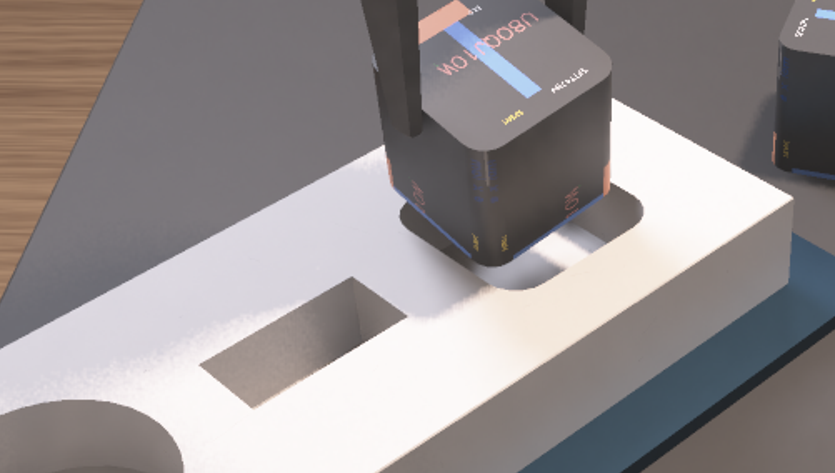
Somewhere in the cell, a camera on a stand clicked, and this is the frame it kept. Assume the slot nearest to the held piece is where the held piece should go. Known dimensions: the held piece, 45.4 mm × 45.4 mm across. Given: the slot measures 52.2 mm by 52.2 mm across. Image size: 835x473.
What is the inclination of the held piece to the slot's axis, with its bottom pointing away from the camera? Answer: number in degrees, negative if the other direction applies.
13
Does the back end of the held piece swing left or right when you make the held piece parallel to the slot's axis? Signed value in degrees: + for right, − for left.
-1
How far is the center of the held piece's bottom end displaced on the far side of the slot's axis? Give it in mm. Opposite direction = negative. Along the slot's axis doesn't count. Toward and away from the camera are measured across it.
3
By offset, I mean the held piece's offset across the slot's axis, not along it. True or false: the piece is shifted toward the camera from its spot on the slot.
False
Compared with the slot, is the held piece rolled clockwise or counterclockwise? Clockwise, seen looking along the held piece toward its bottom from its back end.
Clockwise
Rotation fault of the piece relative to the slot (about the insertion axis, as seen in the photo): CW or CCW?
CW
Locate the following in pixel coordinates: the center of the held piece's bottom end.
(500, 180)
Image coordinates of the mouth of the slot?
(521, 212)
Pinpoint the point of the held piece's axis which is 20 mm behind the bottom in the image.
(496, 128)
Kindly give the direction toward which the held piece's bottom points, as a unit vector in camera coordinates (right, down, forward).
[-0.02, 0.57, 0.82]
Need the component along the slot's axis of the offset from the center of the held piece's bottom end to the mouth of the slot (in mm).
8
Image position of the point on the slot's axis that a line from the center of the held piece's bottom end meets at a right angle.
(520, 187)
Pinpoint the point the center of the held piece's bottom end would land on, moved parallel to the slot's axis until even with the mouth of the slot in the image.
(501, 205)
